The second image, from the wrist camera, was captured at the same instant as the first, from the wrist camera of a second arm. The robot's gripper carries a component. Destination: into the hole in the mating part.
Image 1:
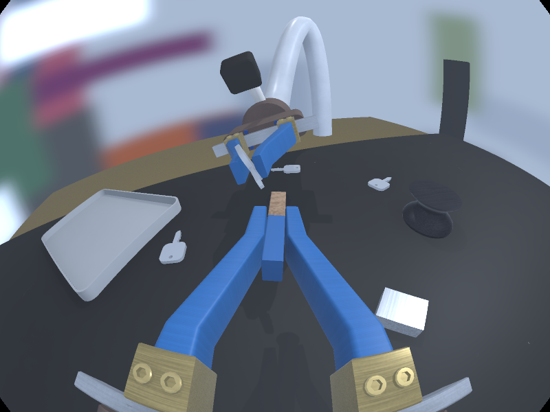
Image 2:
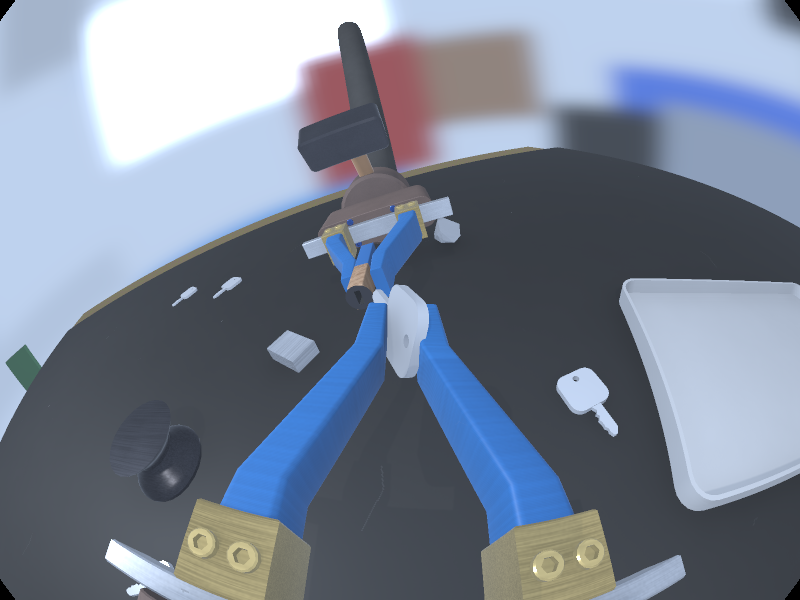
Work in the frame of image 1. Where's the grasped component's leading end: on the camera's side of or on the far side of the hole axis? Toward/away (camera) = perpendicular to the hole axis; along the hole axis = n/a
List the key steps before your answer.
Image 1: tip at [261, 186], hole at [278, 201]
Image 2: tip at [375, 295], hole at [359, 297]
Let g be the gap along the axis, d the offset away from image 1's camera, and s the offset to the right in image 1
s ≈ -10.2 mm
In image 1 it looks 7.1 mm out along the axis: 0.54 g - 0.84 d - 0.07 s = 7.1
In image 2 it looks -2.6 mm out along the axis: 0.56 g + 0.63 d + 0.54 s = -2.6
Solving: g = 8.0 mm, d = -2.5 mm
Answer: camera's side

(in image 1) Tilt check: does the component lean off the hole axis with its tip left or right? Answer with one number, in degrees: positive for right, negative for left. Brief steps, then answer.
Tip at [261, 186]
30 mm back along its center line: [249, 164]
If it were straight, that would be at [267, 166]
The difference has a component of 17.4 px left
At about 1.46 px/mm, that's 17.4 / 1.46 = 11.9 mm
Its tail end leans asin(11.9 / 30) = 23° that way, so its tip points right
Answer: 23

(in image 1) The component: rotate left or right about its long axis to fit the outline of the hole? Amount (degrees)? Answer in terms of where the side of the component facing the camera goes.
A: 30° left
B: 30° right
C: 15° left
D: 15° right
B

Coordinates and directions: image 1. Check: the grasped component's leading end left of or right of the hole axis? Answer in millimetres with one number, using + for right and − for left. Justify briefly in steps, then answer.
Tip at [261, 186], hole at [278, 201]
Gap along the axis ≈ 8.0 mm
Pushed straight in, it lands at [260, 194]
Its miss has a component of 19.1 px left
Scale that way ≈ 1.88 px/mm
Offset = 19.1 / 1.88 = 10.2 mm
Answer: -10.2

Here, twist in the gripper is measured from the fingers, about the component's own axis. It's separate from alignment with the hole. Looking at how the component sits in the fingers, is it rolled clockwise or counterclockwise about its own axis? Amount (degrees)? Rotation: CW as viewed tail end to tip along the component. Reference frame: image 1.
10° clockwise
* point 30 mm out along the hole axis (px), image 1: [280, 176]
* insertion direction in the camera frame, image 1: [-0.06, 0.56, -0.83]
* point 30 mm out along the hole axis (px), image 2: [348, 342]
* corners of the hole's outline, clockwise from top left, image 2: [353, 291], [359, 290], [365, 303], [359, 304]
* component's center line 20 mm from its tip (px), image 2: [390, 314]
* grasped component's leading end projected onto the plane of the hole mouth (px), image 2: [377, 285]

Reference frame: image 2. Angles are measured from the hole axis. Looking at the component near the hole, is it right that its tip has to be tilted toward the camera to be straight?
Yes

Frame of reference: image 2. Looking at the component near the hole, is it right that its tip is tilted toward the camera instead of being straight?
No
